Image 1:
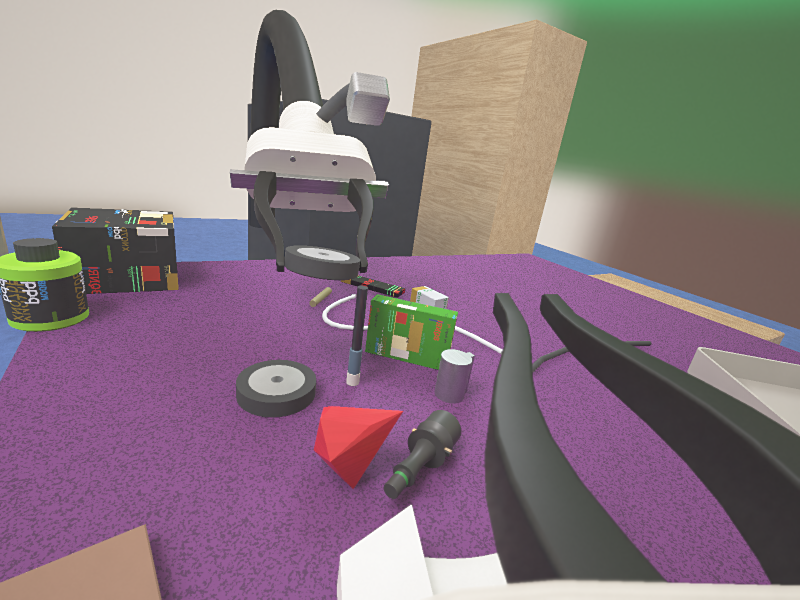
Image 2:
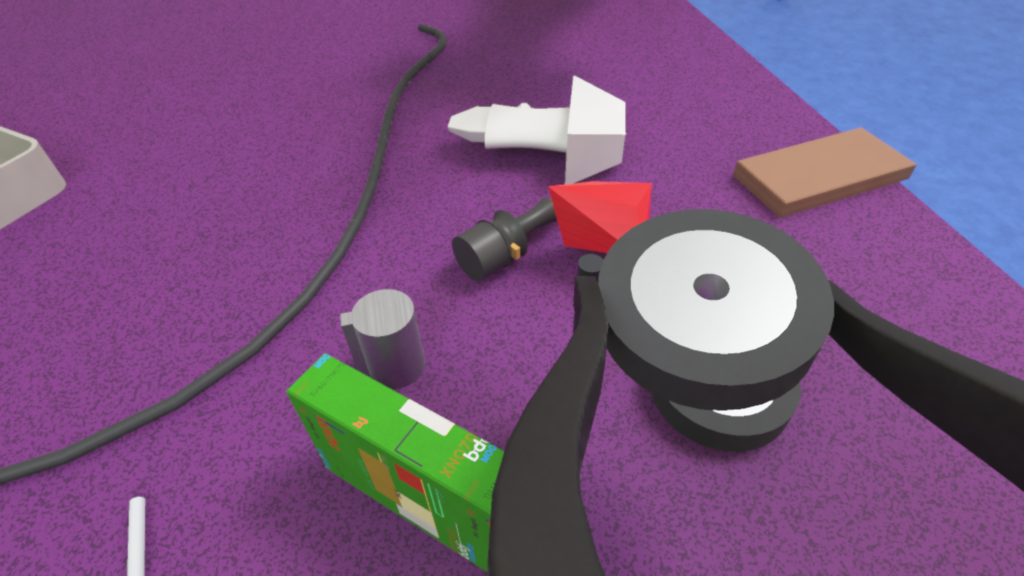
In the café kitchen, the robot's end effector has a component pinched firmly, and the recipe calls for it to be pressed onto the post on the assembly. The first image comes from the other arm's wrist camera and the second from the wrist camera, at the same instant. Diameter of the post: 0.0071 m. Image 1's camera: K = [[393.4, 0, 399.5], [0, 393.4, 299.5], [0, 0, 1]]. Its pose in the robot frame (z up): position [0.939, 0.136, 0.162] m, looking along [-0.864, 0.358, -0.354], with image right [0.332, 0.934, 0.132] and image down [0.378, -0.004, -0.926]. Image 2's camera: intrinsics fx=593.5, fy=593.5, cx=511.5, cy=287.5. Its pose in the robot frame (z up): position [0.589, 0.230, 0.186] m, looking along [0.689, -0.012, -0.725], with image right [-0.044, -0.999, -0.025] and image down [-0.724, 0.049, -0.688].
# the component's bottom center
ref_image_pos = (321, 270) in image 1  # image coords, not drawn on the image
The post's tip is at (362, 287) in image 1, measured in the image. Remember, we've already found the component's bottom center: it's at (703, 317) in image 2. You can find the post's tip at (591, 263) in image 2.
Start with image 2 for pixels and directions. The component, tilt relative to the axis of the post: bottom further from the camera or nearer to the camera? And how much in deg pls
further, 5°

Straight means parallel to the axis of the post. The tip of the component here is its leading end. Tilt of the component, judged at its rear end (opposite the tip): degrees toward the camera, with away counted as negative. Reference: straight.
5°

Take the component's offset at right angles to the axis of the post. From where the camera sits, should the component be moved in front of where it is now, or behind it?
behind

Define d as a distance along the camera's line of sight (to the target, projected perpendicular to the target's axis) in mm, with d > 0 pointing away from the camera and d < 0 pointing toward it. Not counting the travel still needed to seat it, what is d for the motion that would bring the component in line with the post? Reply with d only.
14.9

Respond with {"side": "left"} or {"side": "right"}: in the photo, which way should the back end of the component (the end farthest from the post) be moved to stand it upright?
{"side": "right"}

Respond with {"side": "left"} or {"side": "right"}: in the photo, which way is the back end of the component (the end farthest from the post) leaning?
{"side": "left"}
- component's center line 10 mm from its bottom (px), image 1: (323, 256)
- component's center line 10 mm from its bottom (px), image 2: (710, 291)
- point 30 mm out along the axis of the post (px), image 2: (600, 170)
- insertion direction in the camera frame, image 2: [0.03, 0.69, 0.72]
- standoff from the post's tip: 3.5 mm
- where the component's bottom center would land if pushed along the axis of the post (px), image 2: (700, 326)
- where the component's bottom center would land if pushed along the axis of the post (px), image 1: (321, 275)
